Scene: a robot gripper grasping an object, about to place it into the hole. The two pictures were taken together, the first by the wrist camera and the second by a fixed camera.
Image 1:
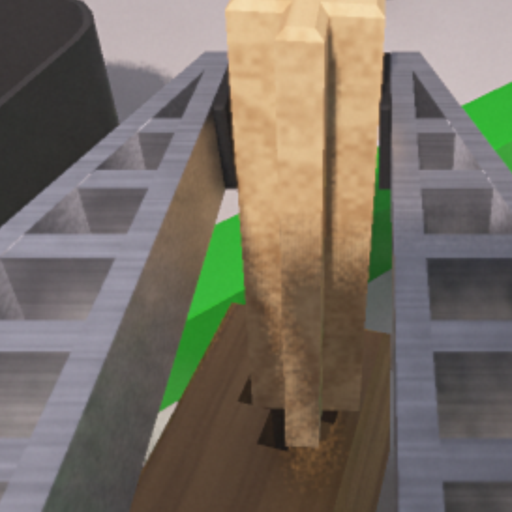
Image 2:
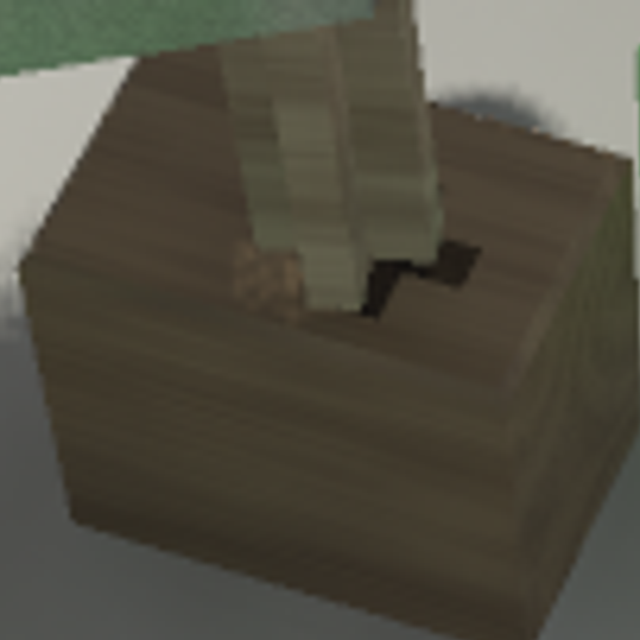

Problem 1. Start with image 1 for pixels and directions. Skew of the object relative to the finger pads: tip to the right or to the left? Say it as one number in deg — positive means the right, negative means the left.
-3
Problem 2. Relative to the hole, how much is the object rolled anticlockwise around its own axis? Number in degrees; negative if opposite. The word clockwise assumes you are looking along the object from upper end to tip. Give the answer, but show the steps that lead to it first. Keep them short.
Across its tip, its midline runs from x=261, y=396 to x=353, y=400
Matched to the hole, that would run from x=264, y=387 to x=351, y=409
So it's rolled about 13° anticlockwise
Answer: 13
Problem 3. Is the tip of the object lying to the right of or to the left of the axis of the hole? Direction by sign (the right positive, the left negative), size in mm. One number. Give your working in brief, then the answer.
Tip at x=307, y=398, hole at x=290, y=398
Gap along the axis ≈ 4.6 mm
Pushed straight in, it lands at x=309, y=413
Its miss has a component of 16.9 px to the right
Scale that way ≈ 5.4 px/mm
Offset = 16.9 / 5.4 = 3.1 mm
Answer: 3.1
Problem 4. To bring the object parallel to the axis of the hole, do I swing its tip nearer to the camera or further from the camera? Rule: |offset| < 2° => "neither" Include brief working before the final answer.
If it were straight, the object would be seen about 34° from end-on
It's seen about 33° from end-on
Its upper end leans 34 - 33 = 1° nearer to the camera, so its tip points further from the camera
Answer: neither
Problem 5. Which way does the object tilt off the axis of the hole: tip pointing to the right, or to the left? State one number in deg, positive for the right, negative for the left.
-3
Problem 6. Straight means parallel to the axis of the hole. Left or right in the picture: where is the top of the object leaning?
Right
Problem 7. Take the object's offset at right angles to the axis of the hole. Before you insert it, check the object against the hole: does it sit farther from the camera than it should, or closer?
Closer
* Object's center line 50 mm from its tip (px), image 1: x=307, y=191
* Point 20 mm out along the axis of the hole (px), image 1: x=282, y=329
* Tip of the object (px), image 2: x=350, y=241
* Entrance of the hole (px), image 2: x=388, y=245
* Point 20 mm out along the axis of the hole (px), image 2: x=373, y=112
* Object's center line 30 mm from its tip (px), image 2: x=319, y=49
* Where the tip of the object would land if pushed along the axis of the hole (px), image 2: x=354, y=271
